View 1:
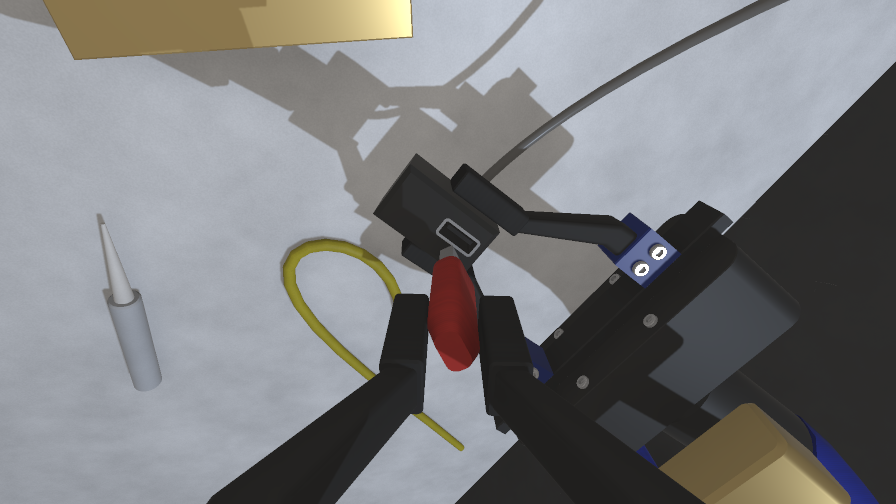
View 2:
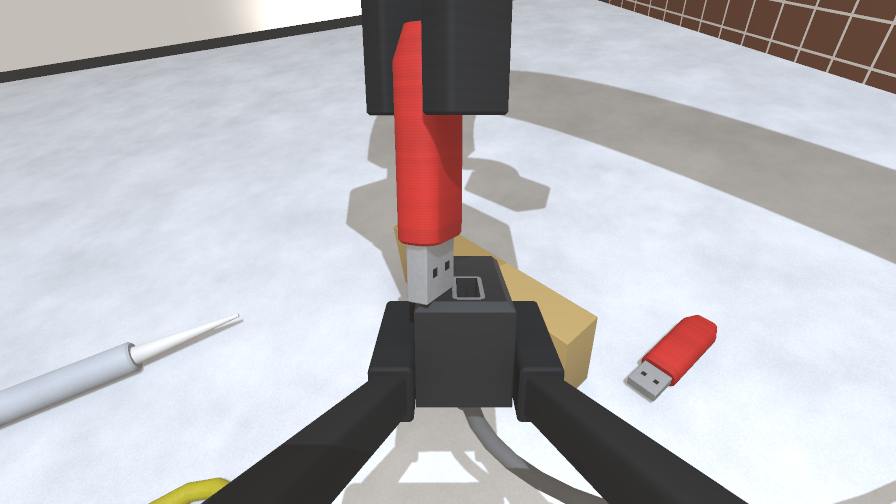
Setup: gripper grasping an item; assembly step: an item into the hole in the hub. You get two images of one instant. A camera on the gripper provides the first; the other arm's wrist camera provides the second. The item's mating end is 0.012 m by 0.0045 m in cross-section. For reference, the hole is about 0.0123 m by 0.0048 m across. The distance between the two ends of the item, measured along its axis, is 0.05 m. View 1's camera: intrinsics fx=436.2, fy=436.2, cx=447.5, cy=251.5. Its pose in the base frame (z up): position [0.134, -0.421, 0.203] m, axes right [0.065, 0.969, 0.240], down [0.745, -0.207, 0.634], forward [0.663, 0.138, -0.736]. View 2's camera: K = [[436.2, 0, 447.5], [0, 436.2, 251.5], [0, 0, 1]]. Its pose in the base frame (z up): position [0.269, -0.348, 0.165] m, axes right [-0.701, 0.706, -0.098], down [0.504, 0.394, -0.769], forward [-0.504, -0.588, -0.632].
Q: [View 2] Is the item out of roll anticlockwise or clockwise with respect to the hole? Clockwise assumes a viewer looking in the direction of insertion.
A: Clockwise
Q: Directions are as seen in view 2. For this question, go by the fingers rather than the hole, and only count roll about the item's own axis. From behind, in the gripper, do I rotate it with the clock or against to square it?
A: with
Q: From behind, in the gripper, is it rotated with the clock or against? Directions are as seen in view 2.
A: against
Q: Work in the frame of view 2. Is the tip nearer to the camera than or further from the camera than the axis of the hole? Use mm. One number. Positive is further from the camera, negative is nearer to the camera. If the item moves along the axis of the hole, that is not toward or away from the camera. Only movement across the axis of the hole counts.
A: -4
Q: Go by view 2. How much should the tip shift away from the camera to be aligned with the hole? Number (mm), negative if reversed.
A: 4
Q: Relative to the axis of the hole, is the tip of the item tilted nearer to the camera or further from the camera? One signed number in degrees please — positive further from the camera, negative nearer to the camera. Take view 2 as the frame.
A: 0
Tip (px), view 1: (454, 263)
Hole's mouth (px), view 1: (458, 237)
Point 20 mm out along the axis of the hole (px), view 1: (458, 262)
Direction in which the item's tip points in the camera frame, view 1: [0.02, -0.36, 0.93]
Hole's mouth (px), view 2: (467, 287)
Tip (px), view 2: (431, 293)
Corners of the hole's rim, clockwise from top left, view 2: (455, 277), (476, 277), (480, 297), (456, 297)
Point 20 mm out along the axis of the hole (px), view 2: (468, 194)
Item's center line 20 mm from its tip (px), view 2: (430, 197)
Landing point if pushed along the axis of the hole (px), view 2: (431, 294)
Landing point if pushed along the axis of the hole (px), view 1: (454, 263)
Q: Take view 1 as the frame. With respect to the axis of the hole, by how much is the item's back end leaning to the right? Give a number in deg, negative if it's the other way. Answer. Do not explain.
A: 0
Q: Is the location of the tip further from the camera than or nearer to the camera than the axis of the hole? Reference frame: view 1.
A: Further
